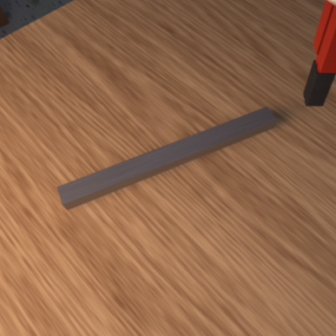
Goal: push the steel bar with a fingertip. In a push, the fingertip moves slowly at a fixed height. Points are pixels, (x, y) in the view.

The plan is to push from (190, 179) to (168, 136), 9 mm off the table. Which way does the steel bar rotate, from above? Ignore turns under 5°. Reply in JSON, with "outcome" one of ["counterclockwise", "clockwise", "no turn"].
{"outcome": "counterclockwise"}
